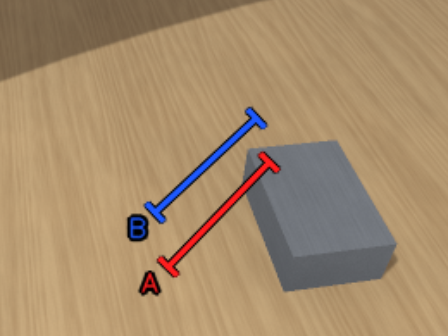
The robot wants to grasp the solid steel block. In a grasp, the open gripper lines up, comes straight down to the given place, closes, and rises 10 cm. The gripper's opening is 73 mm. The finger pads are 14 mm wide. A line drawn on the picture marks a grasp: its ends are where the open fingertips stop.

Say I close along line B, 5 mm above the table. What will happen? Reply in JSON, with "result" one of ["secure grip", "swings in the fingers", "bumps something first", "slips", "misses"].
{"result": "misses"}
